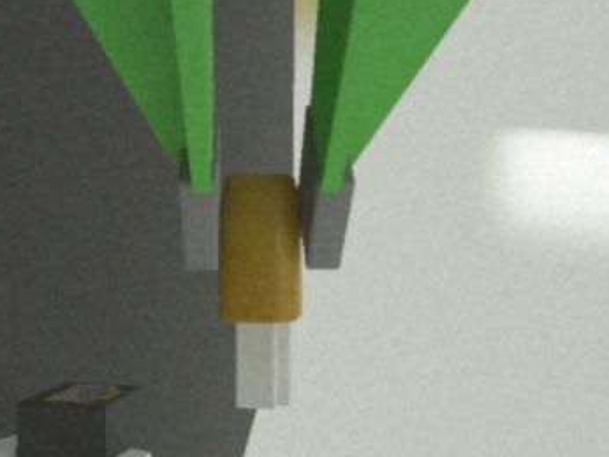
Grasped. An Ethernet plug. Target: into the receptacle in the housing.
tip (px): (261, 401)
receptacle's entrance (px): (82, 393)
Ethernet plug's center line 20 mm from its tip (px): (261, 290)
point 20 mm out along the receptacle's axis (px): (84, 289)
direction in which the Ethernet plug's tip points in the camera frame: [0.00, 1.00, -0.05]
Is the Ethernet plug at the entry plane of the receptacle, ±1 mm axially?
yes
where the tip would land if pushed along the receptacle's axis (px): (261, 402)
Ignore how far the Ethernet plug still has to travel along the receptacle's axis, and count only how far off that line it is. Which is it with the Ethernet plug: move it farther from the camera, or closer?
Move it farther from the camera, 10.3 mm.
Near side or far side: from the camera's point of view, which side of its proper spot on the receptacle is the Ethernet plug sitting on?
Near side
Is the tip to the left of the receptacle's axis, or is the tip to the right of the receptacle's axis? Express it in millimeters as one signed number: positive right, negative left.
33.2
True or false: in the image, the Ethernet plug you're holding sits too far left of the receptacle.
False
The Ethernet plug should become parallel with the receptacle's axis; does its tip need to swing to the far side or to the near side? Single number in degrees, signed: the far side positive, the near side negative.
0
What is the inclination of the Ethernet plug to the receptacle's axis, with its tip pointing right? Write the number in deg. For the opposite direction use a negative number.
0
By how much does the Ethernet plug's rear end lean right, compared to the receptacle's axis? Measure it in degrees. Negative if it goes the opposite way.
0
